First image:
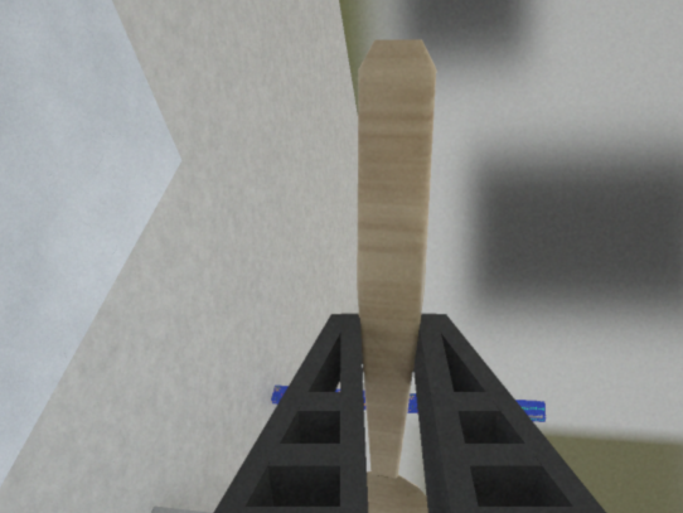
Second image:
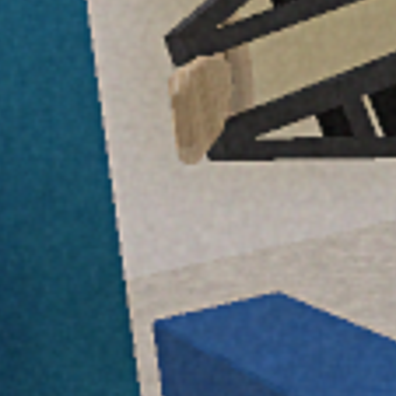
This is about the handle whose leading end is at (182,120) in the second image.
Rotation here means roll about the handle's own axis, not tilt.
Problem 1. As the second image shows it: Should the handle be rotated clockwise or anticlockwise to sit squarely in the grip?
Anticlockwise
